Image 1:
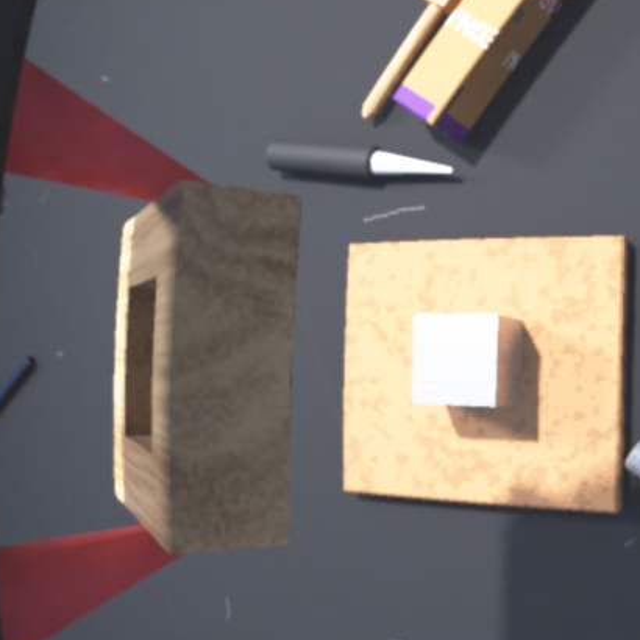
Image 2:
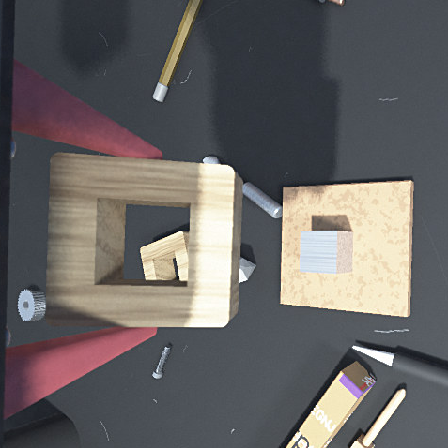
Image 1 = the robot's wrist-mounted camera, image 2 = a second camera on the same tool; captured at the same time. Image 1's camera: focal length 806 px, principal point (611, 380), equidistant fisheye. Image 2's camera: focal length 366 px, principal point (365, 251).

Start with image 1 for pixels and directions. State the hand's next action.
Swing the held collar's back end 34 deg closer to the camera, pivoting on its leading end. Shift the held collar 2.9 mm up in the image and 2.6 mm farther from the camera. Then slide it straight on.
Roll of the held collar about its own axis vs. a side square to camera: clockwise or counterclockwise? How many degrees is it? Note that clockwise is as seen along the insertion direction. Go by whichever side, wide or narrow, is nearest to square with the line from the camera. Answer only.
Clockwise, 1 deg
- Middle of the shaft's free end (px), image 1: (453, 359)
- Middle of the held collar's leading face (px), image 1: (239, 366)
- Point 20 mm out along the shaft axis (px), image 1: (423, 358)
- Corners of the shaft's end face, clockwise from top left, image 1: (414, 314), (497, 314), (494, 406), (412, 403)
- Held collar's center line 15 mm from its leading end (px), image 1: (156, 363)
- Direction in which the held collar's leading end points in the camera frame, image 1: [0.72, 0.02, 0.69]
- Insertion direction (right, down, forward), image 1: [0.21, 0.00, 0.98]
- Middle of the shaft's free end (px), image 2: (317, 251)
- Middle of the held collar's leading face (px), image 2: (165, 243)
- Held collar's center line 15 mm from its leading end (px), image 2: (147, 243)
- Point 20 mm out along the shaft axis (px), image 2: (298, 251)
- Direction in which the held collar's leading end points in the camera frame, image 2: [-0.17, -0.02, 0.98]
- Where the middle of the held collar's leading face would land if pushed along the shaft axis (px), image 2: (314, 246)
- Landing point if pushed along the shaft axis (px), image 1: (461, 370)
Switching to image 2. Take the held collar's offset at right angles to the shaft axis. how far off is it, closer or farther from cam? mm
farther, 2.5 mm
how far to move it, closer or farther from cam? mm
closer, 2.5 mm
